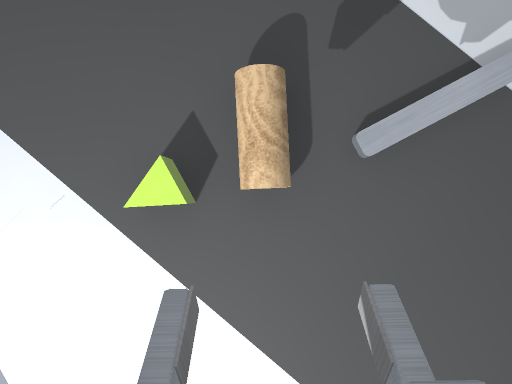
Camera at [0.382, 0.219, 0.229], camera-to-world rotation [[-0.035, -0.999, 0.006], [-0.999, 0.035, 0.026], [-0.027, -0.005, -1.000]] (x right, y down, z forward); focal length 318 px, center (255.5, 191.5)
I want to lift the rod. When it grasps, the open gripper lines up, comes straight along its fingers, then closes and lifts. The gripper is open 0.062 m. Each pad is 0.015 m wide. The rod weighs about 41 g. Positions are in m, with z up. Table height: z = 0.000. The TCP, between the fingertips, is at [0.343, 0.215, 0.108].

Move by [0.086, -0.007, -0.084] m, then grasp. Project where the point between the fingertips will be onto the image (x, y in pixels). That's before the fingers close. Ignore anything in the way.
[277, 119]

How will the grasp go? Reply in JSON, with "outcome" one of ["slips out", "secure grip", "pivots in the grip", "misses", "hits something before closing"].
{"outcome": "secure grip"}

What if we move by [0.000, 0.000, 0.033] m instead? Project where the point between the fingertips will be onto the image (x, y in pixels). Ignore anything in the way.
[282, 333]

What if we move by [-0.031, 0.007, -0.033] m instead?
[263, 337]
